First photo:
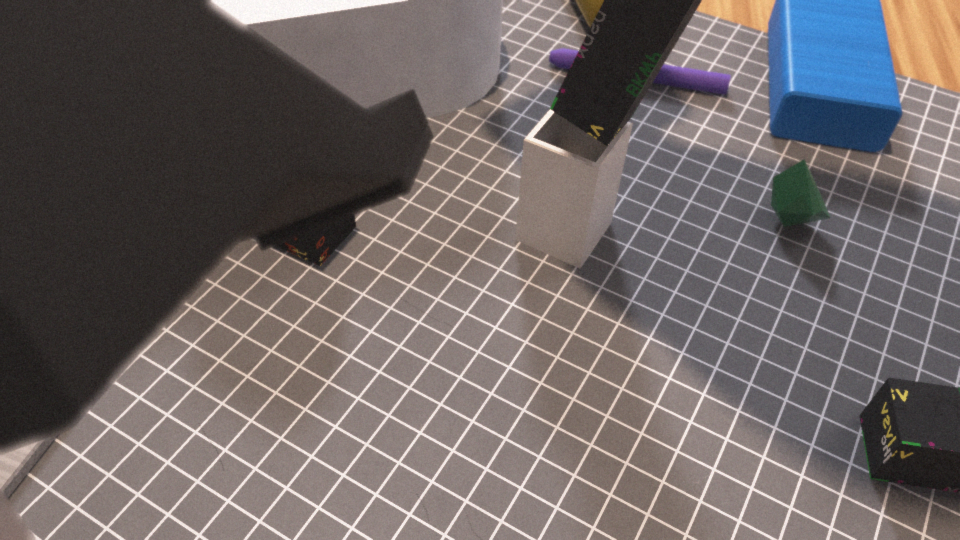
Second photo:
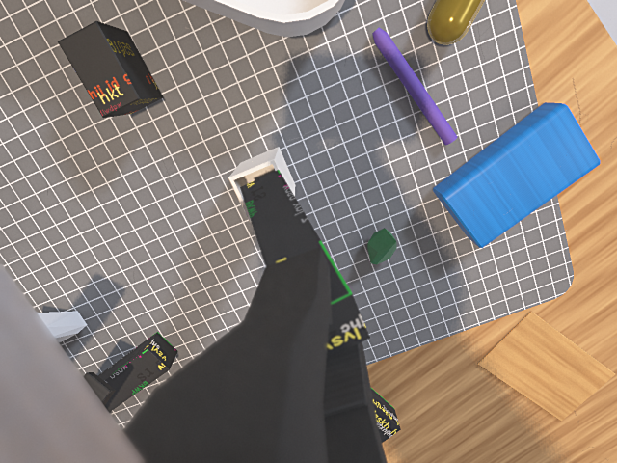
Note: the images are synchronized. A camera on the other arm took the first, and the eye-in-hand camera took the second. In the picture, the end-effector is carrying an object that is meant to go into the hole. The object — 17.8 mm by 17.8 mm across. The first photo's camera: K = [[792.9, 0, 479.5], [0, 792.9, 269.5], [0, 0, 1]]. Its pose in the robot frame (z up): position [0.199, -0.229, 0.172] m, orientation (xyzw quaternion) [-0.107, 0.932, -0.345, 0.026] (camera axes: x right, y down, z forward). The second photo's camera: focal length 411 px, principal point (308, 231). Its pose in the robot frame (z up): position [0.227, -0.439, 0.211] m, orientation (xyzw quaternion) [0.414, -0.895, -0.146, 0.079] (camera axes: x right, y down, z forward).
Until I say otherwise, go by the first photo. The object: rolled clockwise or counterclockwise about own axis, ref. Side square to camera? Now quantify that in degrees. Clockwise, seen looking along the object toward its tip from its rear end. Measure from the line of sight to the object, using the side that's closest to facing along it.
8 degrees clockwise
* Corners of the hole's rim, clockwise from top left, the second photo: (233, 180), (272, 164), (289, 202), (251, 217)

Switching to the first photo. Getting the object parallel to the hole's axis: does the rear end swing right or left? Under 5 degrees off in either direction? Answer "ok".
Left
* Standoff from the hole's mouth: 4.7 mm
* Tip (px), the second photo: (267, 195)
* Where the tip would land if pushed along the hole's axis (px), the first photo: (588, 127)
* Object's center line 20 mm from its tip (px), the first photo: (625, 52)

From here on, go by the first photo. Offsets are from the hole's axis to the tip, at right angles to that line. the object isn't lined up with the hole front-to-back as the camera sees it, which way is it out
back, away from the camera

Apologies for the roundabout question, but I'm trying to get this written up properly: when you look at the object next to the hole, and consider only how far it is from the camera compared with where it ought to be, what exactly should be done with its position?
Move it closer to the camera
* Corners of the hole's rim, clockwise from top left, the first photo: (563, 101), (624, 123), (595, 162), (532, 137)
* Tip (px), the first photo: (591, 113)
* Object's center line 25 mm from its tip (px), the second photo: (279, 221)

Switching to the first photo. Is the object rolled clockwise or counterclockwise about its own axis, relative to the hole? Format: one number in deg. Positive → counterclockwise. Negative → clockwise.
0
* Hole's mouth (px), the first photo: (579, 130)
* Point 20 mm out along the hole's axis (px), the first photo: (588, 67)
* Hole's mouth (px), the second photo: (261, 191)

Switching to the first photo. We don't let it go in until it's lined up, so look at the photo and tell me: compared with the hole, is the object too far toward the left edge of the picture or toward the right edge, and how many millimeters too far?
Toward the right edge, 2.5 mm

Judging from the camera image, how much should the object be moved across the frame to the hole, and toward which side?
2.5 mm toward the left

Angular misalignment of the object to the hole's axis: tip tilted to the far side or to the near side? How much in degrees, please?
4 degrees to the near side

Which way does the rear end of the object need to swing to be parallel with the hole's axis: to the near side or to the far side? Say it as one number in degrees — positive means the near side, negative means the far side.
4
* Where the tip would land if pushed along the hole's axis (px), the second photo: (268, 192)
